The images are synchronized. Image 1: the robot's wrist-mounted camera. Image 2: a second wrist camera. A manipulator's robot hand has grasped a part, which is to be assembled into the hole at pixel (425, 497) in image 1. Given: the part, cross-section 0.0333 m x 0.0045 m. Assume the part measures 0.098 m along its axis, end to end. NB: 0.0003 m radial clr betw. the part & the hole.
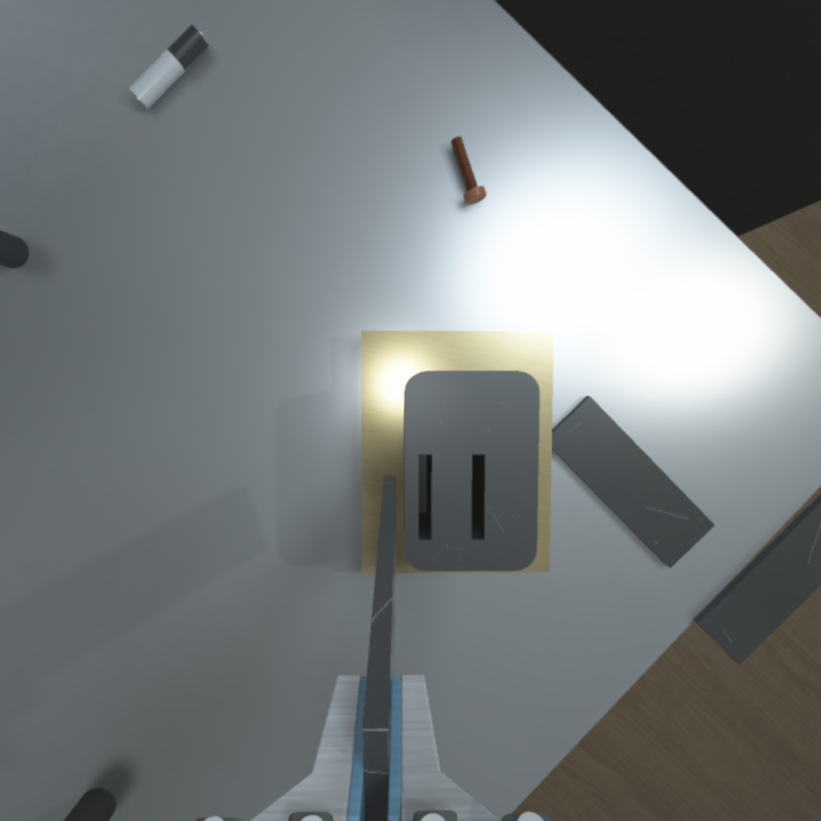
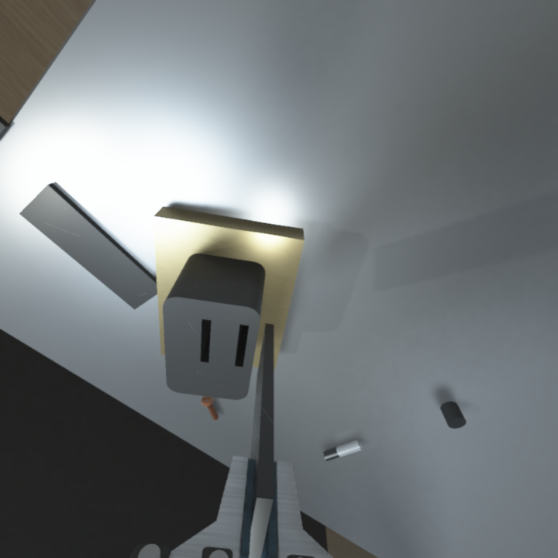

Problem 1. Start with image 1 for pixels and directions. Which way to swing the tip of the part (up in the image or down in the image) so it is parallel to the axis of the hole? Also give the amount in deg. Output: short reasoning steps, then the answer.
Tip at (390, 514)
50 mm back along its center line: (385, 608)
If it were straight, that would be at (385, 565)
The difference has a component of 45.3 px down in the image
At about 3.53 px/mm, that's 45.3 / 3.53 = 12.8 mm
Its back end leans asin(12.8 / 50) = 15° that way, so its tip points up in the image
Answer: down, 15°
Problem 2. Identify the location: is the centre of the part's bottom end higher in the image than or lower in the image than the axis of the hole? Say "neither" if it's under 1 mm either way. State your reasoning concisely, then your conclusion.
Tip at (390, 514), hole at (425, 497)
Gap along the axis ≈ 5.3 mm
Pushed straight in, it lands at (390, 510)
Its miss has a component of 13.0 px down in the image
Scale that way ≈ 2.52 px/mm
Offset = 13.0 / 2.52 = 5.2 mm
Answer: lower
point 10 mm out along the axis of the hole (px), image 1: (426, 503)
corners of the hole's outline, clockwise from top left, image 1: (418, 454), (431, 454), (431, 539), (418, 539)
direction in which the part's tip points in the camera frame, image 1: [-0.02, -0.31, 0.95]
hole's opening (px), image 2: (241, 346)
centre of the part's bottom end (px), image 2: (265, 350)
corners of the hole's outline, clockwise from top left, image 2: (239, 324), (249, 325), (243, 367), (234, 366)
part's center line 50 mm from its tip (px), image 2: (262, 414)
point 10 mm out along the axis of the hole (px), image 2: (239, 359)
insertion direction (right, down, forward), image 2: [0.03, -0.54, 0.84]
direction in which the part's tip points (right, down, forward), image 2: [-0.02, -0.31, 0.95]
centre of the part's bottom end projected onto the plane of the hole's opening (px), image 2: (265, 343)
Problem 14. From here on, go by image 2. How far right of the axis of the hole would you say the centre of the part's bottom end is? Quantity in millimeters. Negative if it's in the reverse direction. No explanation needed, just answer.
13.6
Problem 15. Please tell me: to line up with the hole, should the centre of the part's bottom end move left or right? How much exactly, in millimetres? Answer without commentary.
left, 13.6 mm
